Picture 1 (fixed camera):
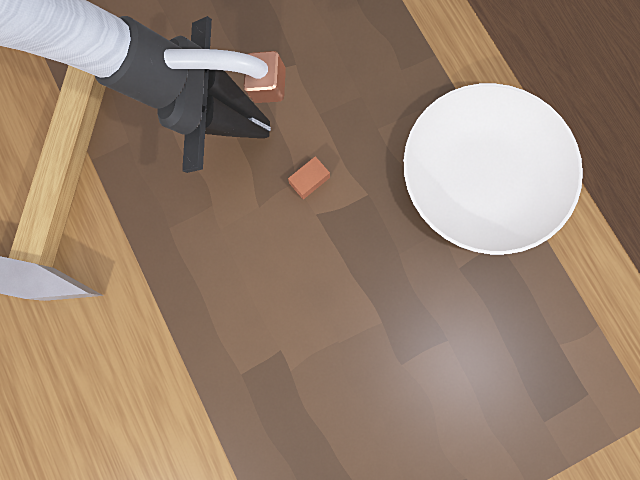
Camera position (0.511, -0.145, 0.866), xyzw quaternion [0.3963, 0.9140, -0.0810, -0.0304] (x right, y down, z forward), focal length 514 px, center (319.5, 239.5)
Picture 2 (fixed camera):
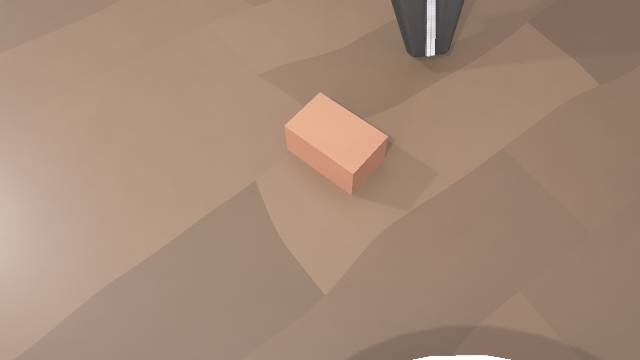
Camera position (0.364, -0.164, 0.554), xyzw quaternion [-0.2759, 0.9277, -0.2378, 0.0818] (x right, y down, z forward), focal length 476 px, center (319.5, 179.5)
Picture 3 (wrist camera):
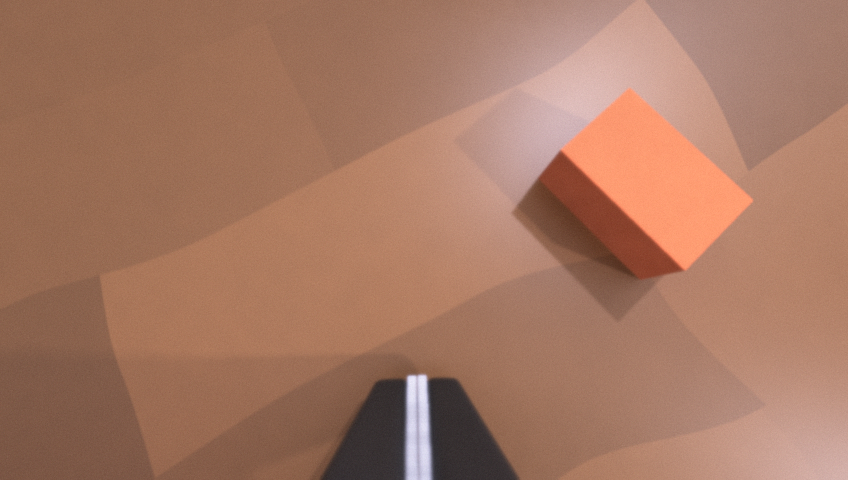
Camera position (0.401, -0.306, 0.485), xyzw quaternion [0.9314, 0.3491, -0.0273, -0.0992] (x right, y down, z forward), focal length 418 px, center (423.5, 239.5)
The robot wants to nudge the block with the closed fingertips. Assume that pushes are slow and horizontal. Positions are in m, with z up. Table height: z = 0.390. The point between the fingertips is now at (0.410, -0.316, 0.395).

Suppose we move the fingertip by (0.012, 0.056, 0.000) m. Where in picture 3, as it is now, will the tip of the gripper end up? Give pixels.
(624, 230)

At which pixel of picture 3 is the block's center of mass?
(635, 188)

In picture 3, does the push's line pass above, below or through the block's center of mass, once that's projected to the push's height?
Below it

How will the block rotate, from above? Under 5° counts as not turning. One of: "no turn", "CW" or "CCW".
CCW

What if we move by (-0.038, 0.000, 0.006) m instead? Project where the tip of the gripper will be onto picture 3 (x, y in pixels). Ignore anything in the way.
(275, 266)

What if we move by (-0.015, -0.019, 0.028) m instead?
(236, 460)
